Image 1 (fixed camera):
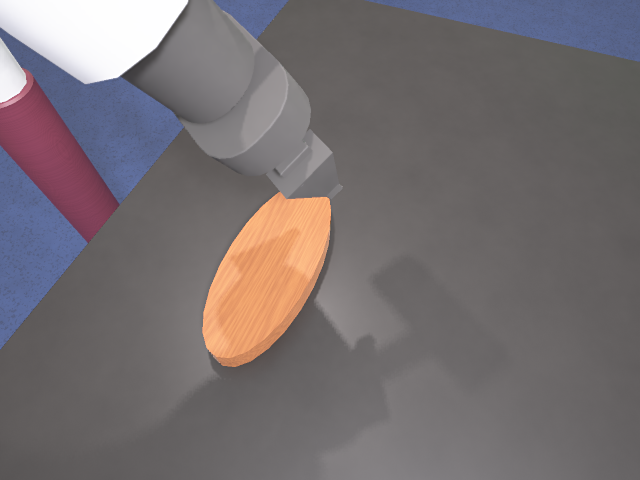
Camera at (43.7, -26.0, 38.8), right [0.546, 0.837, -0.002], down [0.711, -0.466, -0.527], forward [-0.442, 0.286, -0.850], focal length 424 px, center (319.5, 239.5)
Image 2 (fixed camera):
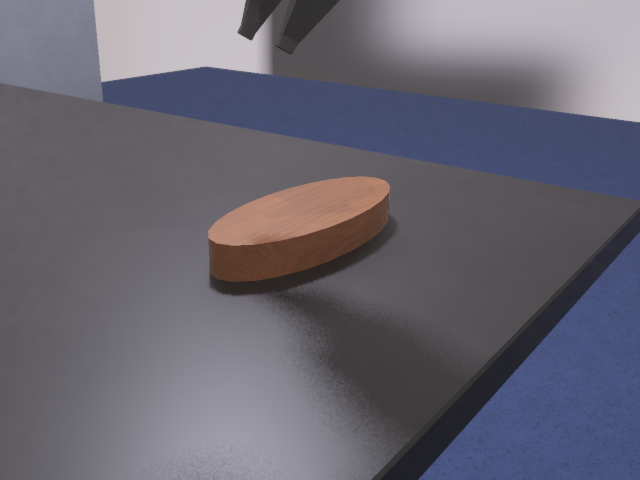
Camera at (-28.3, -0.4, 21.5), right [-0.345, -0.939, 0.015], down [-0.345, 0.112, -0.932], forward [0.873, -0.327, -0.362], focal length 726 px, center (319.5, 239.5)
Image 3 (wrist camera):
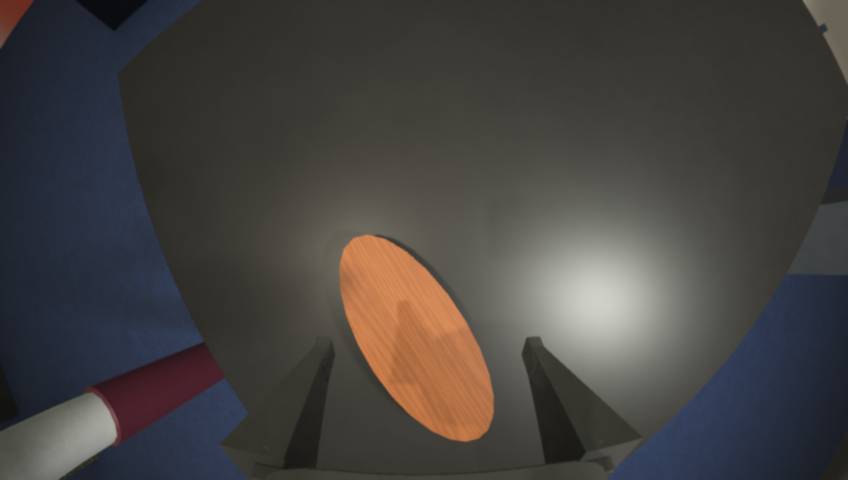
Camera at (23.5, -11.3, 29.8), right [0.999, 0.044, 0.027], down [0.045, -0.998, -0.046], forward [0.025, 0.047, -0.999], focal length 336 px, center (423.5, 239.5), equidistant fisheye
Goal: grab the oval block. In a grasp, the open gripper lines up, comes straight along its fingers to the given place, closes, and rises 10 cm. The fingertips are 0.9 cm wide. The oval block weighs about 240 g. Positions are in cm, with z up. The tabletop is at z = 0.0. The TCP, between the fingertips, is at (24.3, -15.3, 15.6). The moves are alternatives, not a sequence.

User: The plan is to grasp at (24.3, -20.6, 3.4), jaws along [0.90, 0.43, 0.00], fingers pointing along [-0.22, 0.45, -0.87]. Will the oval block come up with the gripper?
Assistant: No.

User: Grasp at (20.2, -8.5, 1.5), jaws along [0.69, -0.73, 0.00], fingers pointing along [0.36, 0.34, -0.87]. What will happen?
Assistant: A finger hits the oval block on the way in.

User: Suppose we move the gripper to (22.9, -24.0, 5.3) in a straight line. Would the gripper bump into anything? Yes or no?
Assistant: No
